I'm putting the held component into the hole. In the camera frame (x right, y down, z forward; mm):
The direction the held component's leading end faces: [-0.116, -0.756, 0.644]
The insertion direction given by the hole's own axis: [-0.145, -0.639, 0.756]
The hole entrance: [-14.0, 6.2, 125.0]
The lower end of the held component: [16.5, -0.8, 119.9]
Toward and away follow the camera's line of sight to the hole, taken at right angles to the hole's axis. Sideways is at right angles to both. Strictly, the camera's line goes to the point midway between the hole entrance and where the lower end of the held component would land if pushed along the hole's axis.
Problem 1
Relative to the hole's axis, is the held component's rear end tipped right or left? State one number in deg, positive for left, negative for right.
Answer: 3
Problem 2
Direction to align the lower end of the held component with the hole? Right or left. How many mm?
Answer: left, 31.4 mm
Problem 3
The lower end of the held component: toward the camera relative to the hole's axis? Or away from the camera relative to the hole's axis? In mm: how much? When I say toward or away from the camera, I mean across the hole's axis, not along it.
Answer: toward, 3.2 mm
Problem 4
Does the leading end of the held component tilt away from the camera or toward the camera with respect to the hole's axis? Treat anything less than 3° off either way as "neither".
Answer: toward
